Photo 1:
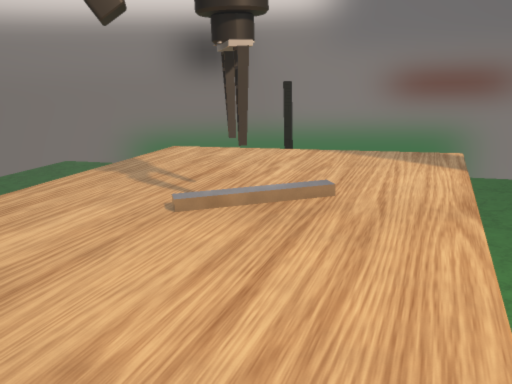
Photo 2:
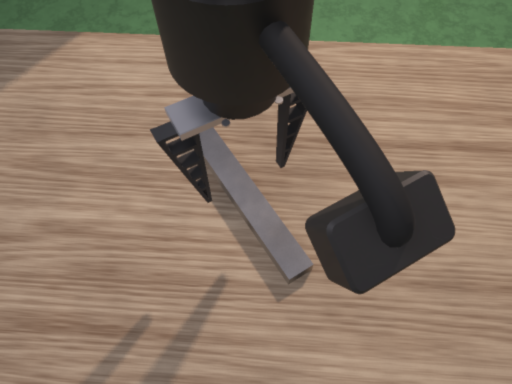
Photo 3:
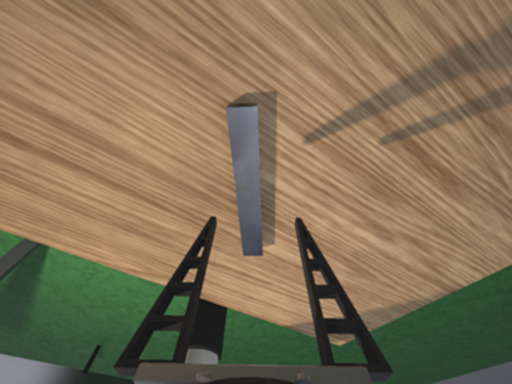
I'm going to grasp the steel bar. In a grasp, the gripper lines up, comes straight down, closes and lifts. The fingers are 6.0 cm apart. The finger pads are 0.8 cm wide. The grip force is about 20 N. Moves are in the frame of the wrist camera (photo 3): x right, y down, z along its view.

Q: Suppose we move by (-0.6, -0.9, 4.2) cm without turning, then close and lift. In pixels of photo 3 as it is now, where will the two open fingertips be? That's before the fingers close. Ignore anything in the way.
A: (218, 205) and (281, 206)

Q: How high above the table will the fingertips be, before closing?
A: 2.5 cm

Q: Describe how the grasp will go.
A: The fingers miss it, and close on air.

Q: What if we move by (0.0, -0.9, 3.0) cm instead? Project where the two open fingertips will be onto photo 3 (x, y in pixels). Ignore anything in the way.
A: (222, 206) and (288, 207)

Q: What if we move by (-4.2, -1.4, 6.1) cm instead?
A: (187, 199) and (244, 200)
